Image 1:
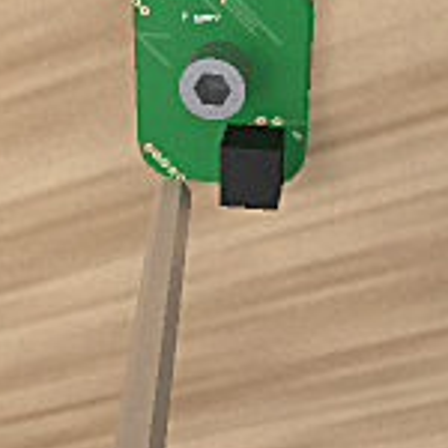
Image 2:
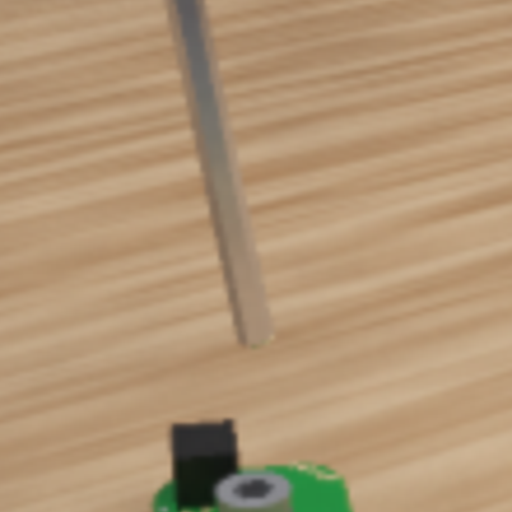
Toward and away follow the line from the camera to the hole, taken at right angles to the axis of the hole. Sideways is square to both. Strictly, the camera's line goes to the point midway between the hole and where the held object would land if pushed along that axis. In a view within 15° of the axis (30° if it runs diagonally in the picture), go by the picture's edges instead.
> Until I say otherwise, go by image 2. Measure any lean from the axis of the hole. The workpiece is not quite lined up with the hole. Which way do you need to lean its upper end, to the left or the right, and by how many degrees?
To the right, 7.1°

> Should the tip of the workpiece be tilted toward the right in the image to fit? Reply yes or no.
no

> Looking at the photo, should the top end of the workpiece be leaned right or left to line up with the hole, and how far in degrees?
Right, 7.1°

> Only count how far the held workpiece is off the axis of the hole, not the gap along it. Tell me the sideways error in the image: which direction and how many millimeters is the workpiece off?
Right, 2 mm

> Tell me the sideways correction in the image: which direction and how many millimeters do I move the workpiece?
Left, 2 mm

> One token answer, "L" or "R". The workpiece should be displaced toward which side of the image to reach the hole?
L

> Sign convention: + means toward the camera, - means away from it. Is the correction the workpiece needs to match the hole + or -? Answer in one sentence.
The correction is +.

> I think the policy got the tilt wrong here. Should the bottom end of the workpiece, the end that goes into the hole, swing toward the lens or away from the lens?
away

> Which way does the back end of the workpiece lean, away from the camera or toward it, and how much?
Away from the camera, 3.6 degrees.
